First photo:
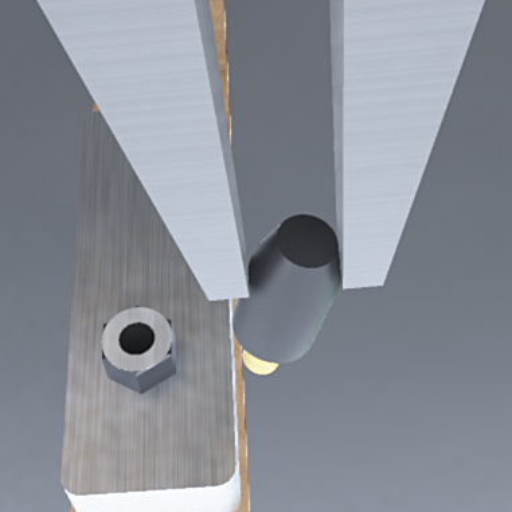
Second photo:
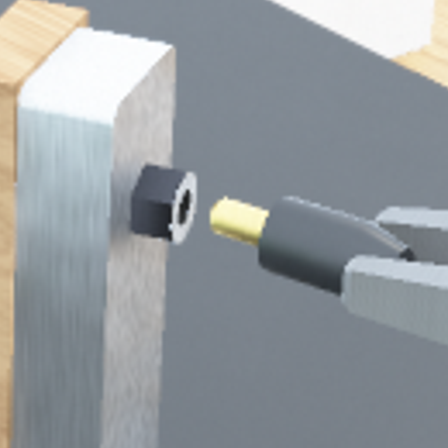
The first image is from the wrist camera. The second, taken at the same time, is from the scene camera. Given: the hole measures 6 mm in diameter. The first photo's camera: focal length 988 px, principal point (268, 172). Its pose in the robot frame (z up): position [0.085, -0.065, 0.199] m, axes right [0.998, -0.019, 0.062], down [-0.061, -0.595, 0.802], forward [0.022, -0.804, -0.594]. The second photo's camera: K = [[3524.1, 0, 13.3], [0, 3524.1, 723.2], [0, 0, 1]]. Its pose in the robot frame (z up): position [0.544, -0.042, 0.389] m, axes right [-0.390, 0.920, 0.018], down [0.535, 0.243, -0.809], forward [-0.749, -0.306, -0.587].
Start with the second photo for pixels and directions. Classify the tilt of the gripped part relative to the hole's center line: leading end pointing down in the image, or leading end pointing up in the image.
Up

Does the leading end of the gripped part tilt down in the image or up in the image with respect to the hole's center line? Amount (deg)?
5° up

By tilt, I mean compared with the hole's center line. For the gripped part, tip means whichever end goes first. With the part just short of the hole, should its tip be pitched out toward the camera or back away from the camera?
Out toward the camera

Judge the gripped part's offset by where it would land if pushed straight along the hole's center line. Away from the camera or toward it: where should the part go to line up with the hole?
Away from it

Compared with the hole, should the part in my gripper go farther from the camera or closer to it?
It should go farther from the camera.
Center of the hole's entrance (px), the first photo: (136, 338)
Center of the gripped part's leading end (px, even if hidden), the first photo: (260, 359)
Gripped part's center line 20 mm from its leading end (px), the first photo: (286, 292)
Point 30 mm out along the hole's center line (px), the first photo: (109, 238)
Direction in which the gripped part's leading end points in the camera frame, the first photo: [-0.18, 0.59, 0.79]
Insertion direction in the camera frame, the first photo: [0.02, 0.59, 0.80]
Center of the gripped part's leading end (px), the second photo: (216, 214)
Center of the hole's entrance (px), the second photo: (184, 207)
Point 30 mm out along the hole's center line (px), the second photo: (361, 245)
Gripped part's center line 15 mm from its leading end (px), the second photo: (300, 241)
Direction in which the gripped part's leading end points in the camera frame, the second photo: [-0.82, -0.34, 0.46]
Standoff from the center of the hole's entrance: 0.0123 m
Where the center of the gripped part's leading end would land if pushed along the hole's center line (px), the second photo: (142, 198)
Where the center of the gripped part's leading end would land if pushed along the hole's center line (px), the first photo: (262, 393)
